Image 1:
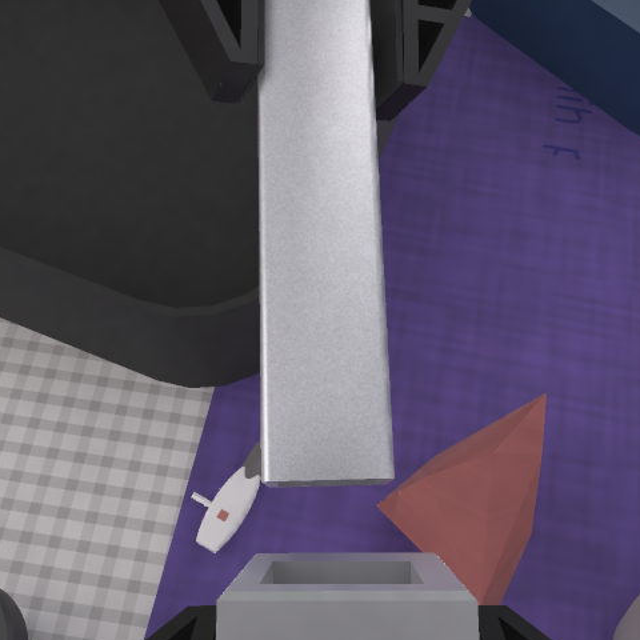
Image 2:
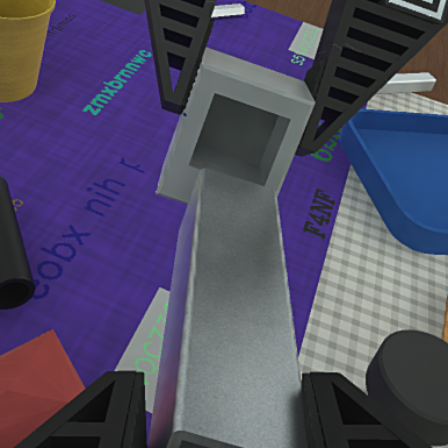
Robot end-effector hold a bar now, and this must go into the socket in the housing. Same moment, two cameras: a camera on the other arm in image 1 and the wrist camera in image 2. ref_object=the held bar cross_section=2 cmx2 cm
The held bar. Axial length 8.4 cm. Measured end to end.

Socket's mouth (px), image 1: (341, 571)
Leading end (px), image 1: (327, 483)
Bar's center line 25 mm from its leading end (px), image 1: (323, 331)
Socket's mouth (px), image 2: (239, 142)
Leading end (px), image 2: (227, 213)
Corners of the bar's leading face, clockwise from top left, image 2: (200, 166), (278, 190), (251, 257), (177, 234)
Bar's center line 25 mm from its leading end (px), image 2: (226, 268)
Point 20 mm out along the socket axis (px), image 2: (240, 168)
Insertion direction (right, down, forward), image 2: [0.05, -0.25, 0.97]
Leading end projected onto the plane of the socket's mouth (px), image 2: (226, 196)
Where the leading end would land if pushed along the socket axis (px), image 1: (328, 557)
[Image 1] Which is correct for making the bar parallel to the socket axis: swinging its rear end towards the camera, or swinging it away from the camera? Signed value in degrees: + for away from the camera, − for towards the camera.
-5
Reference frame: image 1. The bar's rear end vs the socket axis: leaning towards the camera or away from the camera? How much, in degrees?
5° away
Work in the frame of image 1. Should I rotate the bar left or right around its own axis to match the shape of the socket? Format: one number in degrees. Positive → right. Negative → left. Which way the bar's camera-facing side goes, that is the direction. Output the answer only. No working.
-1
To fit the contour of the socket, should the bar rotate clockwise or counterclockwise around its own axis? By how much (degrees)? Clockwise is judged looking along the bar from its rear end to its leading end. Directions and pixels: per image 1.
1° clockwise
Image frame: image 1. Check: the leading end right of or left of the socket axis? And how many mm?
1.8 mm left
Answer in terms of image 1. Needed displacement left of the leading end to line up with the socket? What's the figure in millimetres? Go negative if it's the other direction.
-1.8
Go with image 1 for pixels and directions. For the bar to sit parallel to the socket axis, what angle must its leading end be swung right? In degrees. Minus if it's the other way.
-1
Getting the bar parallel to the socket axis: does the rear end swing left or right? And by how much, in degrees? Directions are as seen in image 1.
1° right
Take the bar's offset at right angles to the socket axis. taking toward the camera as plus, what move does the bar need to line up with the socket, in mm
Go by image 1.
+15.1 mm
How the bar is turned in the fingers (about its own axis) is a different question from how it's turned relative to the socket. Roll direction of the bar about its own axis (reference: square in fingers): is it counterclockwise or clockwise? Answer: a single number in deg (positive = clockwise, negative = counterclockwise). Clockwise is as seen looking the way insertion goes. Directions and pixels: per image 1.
19
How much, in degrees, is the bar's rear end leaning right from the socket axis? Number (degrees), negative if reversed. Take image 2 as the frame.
-1
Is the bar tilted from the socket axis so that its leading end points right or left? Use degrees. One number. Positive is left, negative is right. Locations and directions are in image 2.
-1
